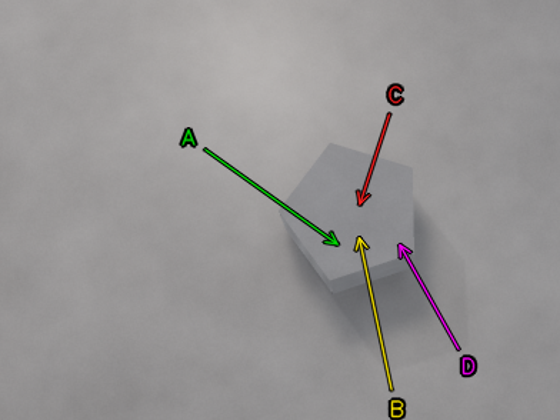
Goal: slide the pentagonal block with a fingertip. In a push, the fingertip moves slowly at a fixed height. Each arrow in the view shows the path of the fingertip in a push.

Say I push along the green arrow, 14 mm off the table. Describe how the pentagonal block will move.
It slides, and turns counterclockwise by about 30° (seen from above).
